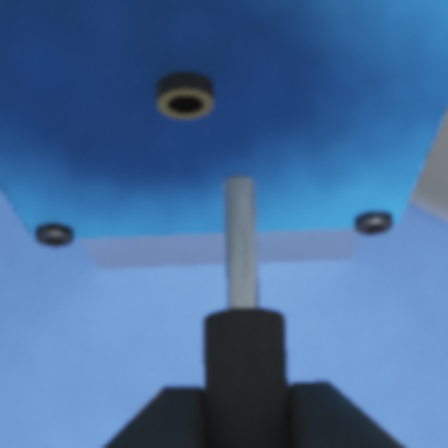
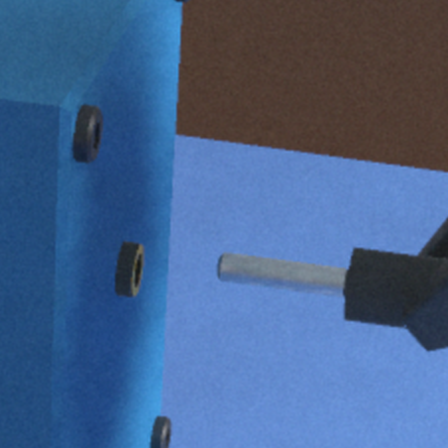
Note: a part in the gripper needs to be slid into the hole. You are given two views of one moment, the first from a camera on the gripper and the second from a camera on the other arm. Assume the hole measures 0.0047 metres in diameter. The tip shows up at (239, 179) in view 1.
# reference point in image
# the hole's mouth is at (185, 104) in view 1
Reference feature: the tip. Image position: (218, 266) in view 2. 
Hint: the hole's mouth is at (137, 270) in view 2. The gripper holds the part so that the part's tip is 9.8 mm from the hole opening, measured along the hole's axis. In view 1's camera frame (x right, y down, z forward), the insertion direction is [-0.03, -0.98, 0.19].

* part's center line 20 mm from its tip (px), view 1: (244, 335)
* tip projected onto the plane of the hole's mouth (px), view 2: (147, 256)
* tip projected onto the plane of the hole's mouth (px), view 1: (236, 106)
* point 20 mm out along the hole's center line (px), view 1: (188, 256)

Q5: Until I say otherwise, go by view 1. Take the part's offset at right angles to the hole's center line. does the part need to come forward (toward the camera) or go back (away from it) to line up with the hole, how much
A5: forward, 1 mm

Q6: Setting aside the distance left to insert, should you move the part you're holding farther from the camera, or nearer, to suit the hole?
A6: Nearer

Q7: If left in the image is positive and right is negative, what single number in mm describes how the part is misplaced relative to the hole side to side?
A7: -6 mm
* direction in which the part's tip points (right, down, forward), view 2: [-0.99, -0.13, 0.11]
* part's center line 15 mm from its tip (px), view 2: (327, 280)

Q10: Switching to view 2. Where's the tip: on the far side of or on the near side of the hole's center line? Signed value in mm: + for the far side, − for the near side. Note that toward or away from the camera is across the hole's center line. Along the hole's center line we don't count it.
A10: 6

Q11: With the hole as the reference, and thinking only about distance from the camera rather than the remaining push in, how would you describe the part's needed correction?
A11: Closer to the camera

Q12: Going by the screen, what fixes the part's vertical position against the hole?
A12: Bring it lower

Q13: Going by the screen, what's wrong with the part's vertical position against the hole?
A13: It's high
